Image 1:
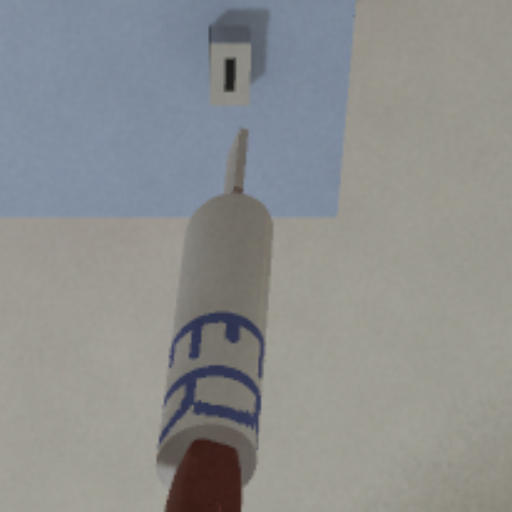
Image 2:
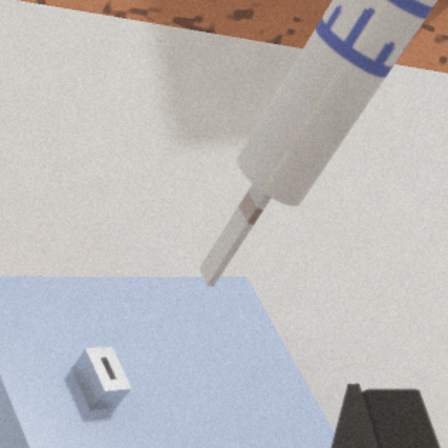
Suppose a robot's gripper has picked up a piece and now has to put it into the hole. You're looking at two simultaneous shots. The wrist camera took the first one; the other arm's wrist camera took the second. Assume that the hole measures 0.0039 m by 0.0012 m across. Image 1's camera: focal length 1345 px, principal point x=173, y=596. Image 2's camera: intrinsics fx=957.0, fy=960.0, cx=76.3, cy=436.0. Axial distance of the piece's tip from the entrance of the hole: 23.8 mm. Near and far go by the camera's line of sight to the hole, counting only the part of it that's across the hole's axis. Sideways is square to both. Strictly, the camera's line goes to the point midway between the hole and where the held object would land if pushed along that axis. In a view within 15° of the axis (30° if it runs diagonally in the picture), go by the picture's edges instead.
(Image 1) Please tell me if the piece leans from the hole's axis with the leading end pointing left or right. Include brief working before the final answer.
Leading end at x=238, y=142
30 mm back along its center line: x=217, y=353
If it were straight, that would be at x=247, y=305
The difference has a component of 33.8 px left
At about 11.38 px/mm, that's 33.8 / 11.38 = 3.0 mm
Its back end leans asin(3.0 / 30) = 6° that way, so its leading end points right
=> Right

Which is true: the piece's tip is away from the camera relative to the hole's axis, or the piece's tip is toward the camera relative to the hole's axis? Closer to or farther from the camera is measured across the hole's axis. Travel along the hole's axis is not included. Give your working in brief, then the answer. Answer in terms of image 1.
Image 1: leading end at x=238, y=142, hole at x=230, y=74
Image 2: leading end at x=206, y=277, hole at x=108, y=368
Let g be the gap along the axis, d the offset away from image 1's camera, and s the offset to the right in image 1
s ≈ 0.5 mm
In image 1 it looks 6.4 mm out along the axis: 0.41 g + 0.91 d = 6.4
In image 2 it looks 16.0 mm out along the axis: 0.74 g + 0.37 d - 0.56 s = 16.0
Solving: g = 23.9 mm, d = -3.7 mm
=> Toward

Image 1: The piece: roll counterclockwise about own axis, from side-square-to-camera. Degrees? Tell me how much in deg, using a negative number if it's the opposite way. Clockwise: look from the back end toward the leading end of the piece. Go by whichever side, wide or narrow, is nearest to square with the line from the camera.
-16

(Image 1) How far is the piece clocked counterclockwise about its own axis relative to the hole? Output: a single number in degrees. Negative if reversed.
-19

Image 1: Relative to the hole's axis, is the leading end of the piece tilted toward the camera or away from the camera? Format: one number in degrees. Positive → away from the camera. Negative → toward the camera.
-10

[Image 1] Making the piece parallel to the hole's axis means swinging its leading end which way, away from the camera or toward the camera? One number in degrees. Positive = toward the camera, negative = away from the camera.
-10
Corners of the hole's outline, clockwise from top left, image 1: x=225, y=58, x=235, y=58, x=234, y=90, x=224, y=90
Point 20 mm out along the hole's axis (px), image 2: x=179, y=275
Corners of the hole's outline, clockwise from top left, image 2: x=100, y=357, x=106, y=357, x=117, y=379, x=110, y=379
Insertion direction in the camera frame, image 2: [-0.43, 0.54, 0.73]
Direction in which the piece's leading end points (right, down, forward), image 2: [-0.42, 0.69, 0.59]
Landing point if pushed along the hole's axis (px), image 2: x=117, y=389
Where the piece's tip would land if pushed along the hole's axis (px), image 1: x=232, y=44
